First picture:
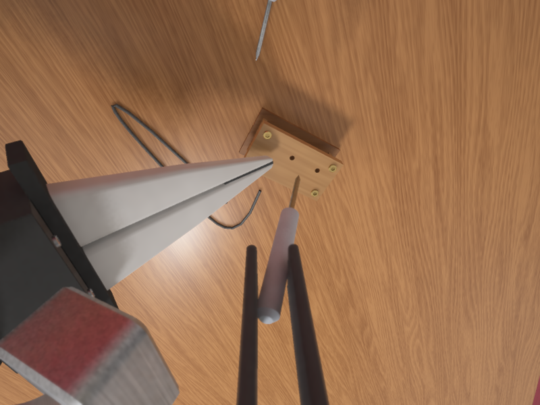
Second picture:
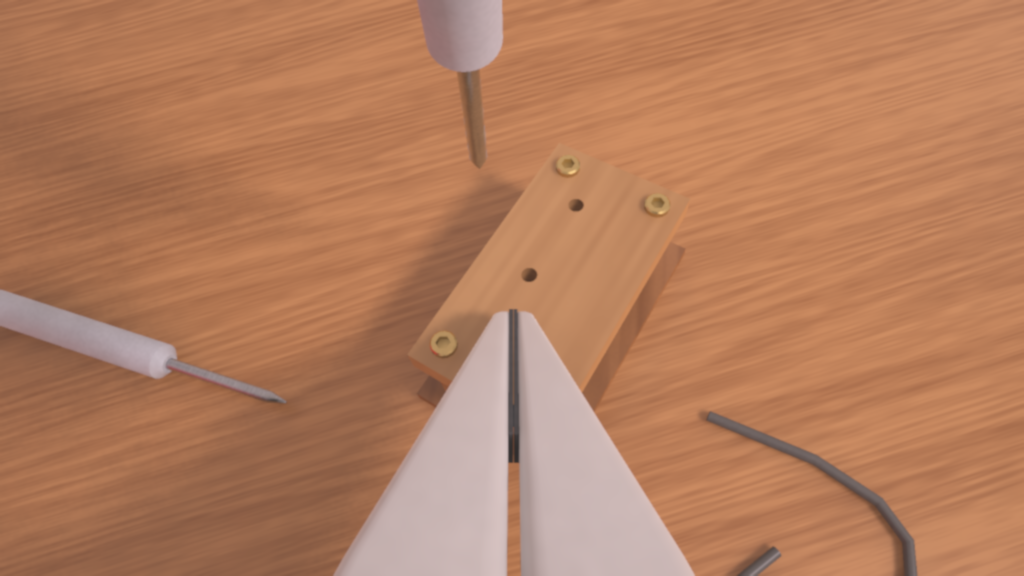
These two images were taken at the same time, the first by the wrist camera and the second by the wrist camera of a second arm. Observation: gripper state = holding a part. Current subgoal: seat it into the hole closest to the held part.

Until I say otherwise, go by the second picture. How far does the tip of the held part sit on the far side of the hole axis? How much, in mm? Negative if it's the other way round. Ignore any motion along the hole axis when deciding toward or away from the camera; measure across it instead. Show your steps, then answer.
The second picture: tip at (479, 167), hole at (529, 274)
The first picture: tip at (298, 175), hole at (292, 158)
Let g be the gap along the axis, d the offset away from the second picture's camera, and s the offset to the right in the second picture
s ≈ -6.2 mm
In the second picture it looks 18.5 mm out along the axis: 0.48 g + 0.88 d + 0.04 s = 18.5
In the first picture it looks 1.5 mm across the axis (right is positive): 1.0 d - 0.05 s = 1.5
Solving: g = 36.9 mm, d = 1.2 mm
So: 1.2

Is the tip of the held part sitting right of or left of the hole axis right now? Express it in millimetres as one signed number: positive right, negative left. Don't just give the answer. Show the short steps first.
Tip at (479, 167), hole at (529, 274)
Gap along the axis ≈ 36.9 mm
Pushed straight in, it lands at (499, 274)
Its miss has a component of 28.9 px left
Scale that way ≈ 4.67 px/mm
Offset = 28.9 / 4.67 = 6.2 mm
So: -6.2

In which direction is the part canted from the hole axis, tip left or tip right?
left

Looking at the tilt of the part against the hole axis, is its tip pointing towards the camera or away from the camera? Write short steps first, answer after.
If it were straight, the part would be seen about 38° from end-on
It's seen about 25° from end-on
Its back end leans 38 - 25 = 13° towards the camera, so its tip points away from the camera
So: away
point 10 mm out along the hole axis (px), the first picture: (293, 164)
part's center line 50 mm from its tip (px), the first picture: (284, 236)
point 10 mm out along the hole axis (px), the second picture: (526, 251)
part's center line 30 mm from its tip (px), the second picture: (467, 62)
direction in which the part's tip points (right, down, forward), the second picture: [0.00, 0.24, 0.97]
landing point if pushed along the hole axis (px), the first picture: (292, 149)
